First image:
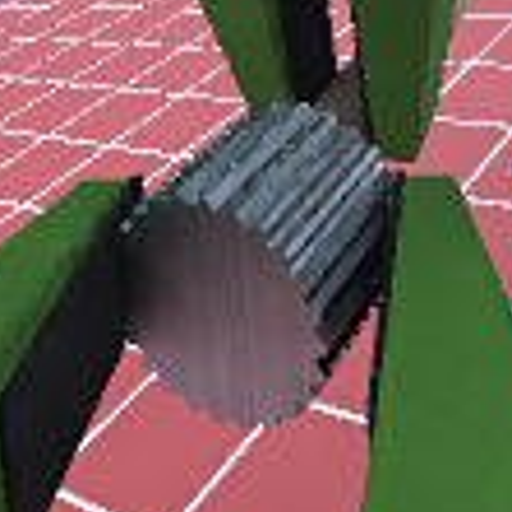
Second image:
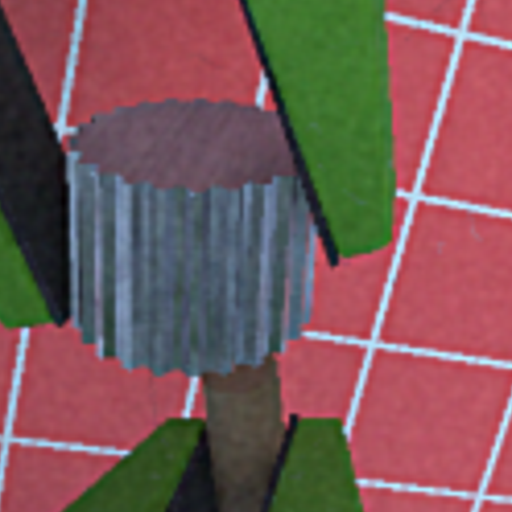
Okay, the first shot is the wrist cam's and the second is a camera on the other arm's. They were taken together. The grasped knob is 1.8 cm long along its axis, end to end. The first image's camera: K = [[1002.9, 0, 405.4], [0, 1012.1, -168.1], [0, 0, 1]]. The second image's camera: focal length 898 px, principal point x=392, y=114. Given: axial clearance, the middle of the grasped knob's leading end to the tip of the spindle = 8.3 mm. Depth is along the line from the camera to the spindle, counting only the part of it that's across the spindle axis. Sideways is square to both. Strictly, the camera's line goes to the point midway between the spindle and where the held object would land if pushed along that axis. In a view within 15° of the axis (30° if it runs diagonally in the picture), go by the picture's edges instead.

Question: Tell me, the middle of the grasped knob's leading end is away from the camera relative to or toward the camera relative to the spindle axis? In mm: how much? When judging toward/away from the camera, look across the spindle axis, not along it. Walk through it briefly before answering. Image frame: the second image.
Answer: The second image: leading end at x=194, y=306, spindle at x=239, y=369
The first image: leading end at x=309, y=203, spindle at x=310, y=169
Let g be the gap along the axis, d the offset away from the second image's camera, and s the offset to the right in the second image
s ≈ -3.6 mm
In the second image it looks 6.6 mm out along the axis: 0.82 g + 0.57 d + 0.01 s = 6.6
In the first image it looks 2.0 mm across the axis (right is positive): 0.78 d - 0.63 s = 2.0
Solving: g = 8.3 mm, d = -0.3 mm
So: 0.3 mm toward
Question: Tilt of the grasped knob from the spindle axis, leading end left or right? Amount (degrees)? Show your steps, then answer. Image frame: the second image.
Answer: Leading end at x=194, y=306
10 mm back along its center line: x=197, y=213
If it were straight, that would be at x=183, y=213
The difference has a component of 14.2 px right
At about 11.06 px/mm, that's 14.2 / 11.06 = 1.3 mm
Its rear end leans asin(1.3 / 10) = 7° that way, so its leading end points left
So: 7° left
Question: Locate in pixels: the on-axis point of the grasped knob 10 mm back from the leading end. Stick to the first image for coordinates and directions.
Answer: x=257, y=262
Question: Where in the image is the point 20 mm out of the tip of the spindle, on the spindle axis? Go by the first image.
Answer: x=231, y=283
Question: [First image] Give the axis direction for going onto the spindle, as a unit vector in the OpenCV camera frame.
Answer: [0.28, -0.21, 0.94]
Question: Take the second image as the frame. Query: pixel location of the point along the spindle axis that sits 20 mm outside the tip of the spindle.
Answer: x=220, y=190
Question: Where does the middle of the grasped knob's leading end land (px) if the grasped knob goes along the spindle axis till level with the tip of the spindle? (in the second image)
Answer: x=204, y=378
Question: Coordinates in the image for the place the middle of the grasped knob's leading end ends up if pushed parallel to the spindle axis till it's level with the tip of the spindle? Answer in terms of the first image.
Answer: x=337, y=161
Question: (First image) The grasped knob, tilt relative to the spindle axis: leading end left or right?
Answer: right
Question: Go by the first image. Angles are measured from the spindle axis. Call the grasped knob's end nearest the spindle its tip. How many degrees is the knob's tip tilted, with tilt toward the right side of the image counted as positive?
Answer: 6°
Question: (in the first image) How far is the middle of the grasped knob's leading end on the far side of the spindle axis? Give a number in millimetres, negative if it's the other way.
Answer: -3.0
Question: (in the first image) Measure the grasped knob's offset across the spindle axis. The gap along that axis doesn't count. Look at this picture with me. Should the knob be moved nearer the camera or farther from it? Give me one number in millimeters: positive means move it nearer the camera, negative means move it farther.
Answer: -3.0 mm
